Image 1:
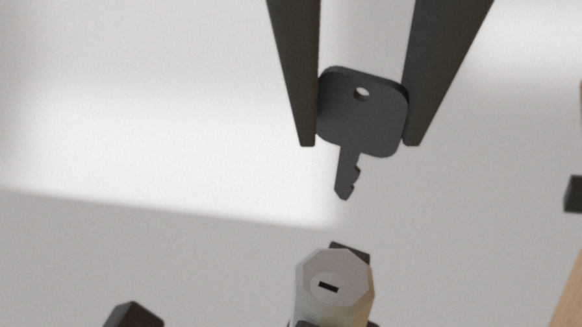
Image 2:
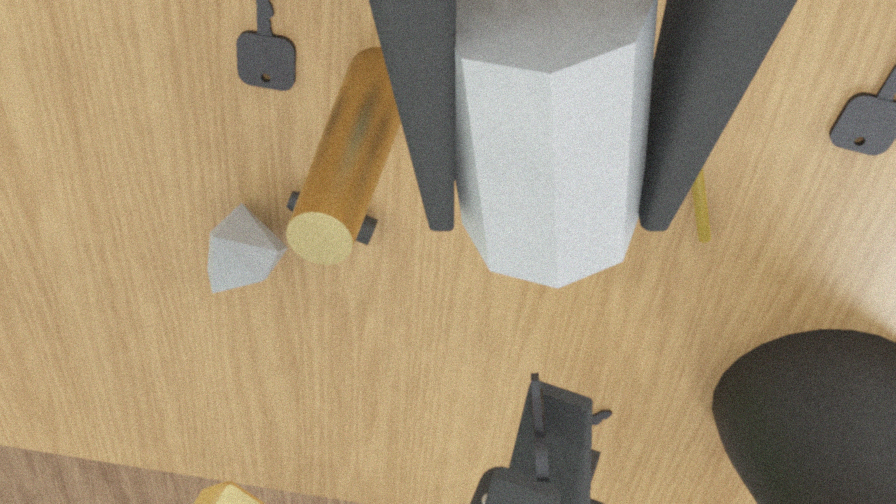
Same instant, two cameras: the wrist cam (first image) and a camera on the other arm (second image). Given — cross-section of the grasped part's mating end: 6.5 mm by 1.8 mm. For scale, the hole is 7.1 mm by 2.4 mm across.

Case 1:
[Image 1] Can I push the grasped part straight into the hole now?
Yes. It's lined up and straight, so guide it straight in.

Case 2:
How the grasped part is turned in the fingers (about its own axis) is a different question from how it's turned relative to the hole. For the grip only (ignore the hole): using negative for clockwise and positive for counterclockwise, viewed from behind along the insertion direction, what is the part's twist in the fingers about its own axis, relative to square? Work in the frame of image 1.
-22°

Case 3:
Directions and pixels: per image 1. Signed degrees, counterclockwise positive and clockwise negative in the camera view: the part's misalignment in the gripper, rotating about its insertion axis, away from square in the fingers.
-22°

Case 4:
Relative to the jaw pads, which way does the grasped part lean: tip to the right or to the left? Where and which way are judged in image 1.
Left

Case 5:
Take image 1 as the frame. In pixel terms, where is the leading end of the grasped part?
(344, 198)

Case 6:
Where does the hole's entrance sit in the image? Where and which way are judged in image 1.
(328, 287)

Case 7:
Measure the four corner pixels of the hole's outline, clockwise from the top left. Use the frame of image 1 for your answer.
(319, 280), (339, 287), (336, 293), (317, 286)

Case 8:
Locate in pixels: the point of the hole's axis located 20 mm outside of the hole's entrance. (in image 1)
(334, 254)

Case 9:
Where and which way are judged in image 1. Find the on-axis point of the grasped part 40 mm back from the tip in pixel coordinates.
(363, 89)

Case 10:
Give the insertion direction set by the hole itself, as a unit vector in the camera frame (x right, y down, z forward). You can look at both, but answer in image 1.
[-0.05, 0.69, 0.72]

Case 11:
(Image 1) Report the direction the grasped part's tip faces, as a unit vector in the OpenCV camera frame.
[-0.05, 0.69, 0.72]

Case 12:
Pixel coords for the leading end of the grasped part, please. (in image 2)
(534, 376)

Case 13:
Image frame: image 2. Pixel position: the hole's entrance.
(523, 232)

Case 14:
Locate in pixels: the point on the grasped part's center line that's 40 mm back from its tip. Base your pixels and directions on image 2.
(542, 460)

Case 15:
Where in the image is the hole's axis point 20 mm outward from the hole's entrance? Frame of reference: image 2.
(528, 300)

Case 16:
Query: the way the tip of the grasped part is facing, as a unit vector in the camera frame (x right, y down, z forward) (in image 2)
[-0.12, -0.63, -0.77]

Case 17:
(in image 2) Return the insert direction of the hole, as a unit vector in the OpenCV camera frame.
[-0.12, -0.62, -0.77]

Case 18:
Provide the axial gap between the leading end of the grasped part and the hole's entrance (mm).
48 mm

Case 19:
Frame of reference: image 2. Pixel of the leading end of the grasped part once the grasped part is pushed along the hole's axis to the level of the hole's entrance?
(523, 232)

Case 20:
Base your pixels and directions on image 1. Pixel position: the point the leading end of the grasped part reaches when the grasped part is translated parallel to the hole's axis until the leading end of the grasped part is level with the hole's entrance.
(327, 286)
